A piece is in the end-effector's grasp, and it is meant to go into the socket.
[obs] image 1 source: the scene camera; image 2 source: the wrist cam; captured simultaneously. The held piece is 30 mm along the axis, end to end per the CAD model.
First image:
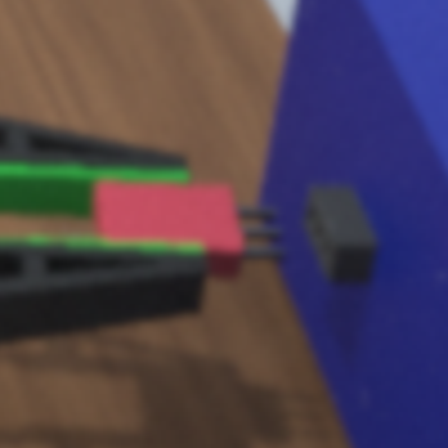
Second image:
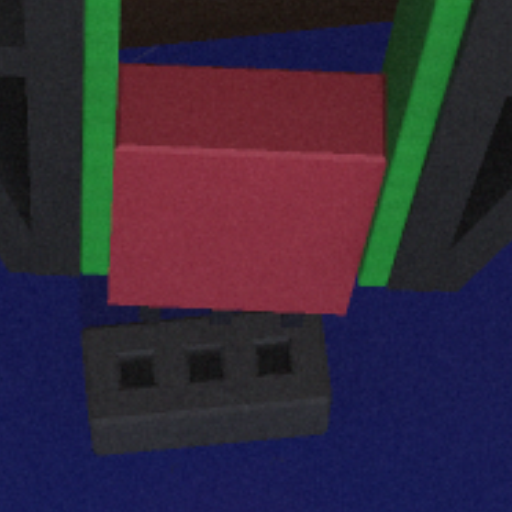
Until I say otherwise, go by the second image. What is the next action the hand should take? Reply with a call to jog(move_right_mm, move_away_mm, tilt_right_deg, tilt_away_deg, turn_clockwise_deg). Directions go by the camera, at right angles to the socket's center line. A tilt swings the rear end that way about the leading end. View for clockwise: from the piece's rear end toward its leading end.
jog(-1.1, -1.4, -3, -3, -7)

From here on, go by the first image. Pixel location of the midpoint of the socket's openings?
[318, 233]

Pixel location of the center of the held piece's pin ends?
[279, 234]

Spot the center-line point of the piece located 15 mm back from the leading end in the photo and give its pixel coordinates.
[189, 231]

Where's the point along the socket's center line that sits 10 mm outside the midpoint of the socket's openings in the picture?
[259, 231]

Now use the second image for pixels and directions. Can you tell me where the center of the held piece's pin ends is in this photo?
[220, 314]

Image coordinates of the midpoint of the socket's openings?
[205, 362]

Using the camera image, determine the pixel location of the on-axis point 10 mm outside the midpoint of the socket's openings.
[204, 312]

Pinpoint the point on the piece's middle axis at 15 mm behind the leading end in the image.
[234, 220]

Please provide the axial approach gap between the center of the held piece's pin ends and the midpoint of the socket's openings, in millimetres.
6.2

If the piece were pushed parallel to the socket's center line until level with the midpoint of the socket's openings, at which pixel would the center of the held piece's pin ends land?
[220, 345]

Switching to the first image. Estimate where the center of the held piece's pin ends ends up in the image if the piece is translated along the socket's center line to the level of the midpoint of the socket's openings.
[315, 235]
